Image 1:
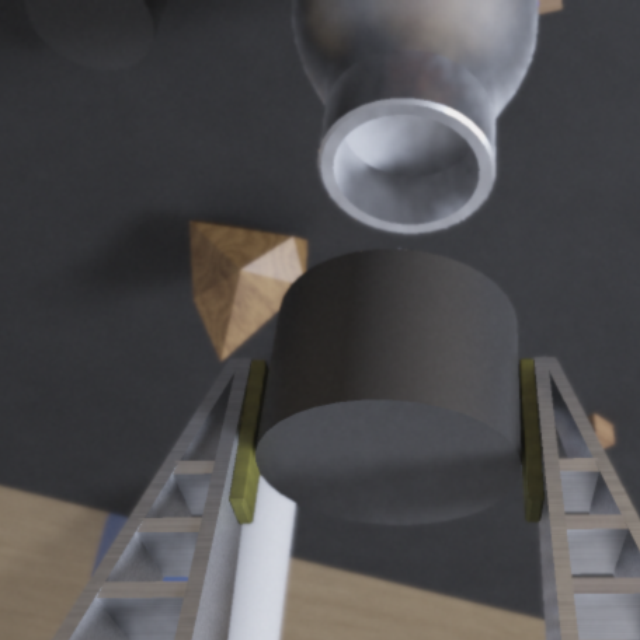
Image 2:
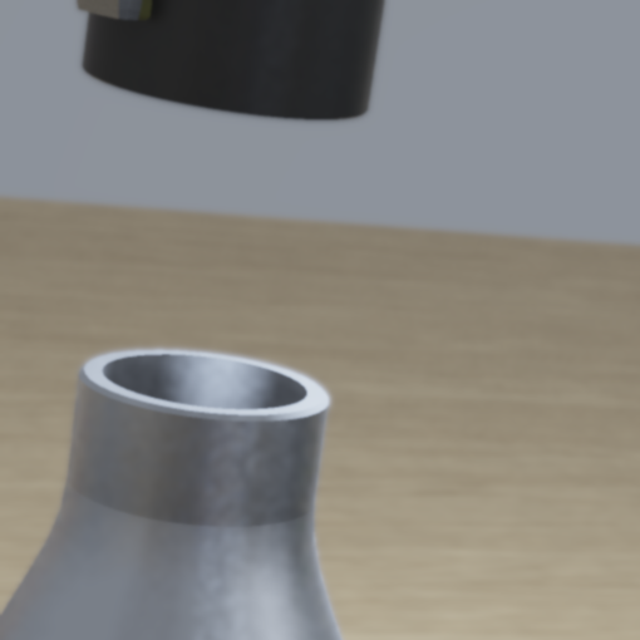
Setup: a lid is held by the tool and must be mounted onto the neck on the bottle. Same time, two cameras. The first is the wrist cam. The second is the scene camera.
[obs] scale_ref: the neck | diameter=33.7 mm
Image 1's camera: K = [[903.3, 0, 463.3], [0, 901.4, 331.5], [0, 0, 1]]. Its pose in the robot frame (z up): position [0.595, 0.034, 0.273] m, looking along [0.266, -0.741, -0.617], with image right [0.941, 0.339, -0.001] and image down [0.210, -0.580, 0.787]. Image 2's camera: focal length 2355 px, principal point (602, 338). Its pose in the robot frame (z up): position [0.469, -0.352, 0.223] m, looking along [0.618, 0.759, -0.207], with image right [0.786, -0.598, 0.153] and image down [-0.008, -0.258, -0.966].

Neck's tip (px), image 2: (205, 380)
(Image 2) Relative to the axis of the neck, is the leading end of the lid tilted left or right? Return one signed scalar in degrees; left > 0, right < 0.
1
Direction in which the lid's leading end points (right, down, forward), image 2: [-0.17, 0.96, 0.23]
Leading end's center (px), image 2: (226, 89)
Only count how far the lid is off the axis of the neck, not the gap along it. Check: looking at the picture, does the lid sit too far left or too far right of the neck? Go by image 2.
Too far left
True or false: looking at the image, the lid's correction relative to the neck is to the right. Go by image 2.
True
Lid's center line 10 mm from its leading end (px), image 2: (236, 14)
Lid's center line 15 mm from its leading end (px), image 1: (393, 405)
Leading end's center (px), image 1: (398, 326)
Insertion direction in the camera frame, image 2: [-0.15, 0.97, 0.21]
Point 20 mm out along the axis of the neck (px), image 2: (223, 236)
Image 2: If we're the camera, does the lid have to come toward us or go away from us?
toward us
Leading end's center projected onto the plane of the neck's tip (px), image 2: (191, 375)
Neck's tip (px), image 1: (406, 173)
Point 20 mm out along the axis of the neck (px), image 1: (402, 250)
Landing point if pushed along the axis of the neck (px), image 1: (408, 161)
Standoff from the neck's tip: 39.4 mm
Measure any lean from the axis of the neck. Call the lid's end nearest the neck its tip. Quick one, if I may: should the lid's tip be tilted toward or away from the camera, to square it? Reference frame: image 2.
Toward
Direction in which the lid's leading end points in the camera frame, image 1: [0.01, -0.81, 0.59]
